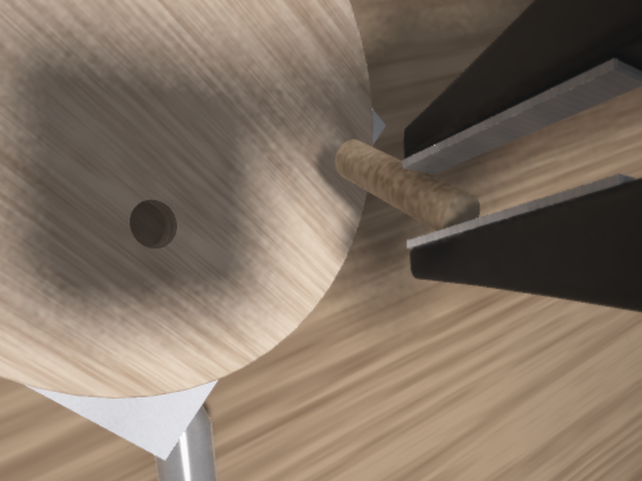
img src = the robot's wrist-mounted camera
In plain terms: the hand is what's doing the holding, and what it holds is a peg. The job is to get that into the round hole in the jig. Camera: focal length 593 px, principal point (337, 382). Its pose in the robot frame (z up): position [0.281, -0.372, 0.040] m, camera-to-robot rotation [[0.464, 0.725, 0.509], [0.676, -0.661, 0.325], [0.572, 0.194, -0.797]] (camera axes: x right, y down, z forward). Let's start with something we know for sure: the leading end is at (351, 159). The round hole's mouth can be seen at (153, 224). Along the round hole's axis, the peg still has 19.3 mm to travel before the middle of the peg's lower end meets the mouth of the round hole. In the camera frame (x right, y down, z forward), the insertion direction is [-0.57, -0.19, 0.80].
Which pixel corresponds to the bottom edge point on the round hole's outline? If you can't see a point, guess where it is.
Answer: (159, 248)

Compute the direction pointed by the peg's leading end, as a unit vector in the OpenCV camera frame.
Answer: [-0.50, -0.53, 0.68]

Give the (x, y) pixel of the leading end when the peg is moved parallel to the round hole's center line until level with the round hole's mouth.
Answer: (299, 168)

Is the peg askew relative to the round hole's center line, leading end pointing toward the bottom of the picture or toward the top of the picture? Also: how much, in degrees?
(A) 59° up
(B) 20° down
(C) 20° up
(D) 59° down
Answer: C

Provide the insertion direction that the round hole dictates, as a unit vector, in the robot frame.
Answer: [0.00, 0.00, -1.00]

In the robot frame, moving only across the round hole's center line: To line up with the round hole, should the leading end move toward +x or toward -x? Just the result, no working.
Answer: -x

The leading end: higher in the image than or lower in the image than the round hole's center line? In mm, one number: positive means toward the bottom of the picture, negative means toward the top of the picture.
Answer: -7.0

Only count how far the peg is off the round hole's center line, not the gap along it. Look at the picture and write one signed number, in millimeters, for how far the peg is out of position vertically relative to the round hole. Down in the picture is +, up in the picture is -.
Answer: -7.0 mm

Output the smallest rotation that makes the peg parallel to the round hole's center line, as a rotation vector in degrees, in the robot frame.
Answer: [-14, -16, 0]

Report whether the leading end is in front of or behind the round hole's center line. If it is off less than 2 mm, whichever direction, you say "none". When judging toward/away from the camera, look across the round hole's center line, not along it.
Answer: behind

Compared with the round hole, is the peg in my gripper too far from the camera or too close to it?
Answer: It's too far from the camera.
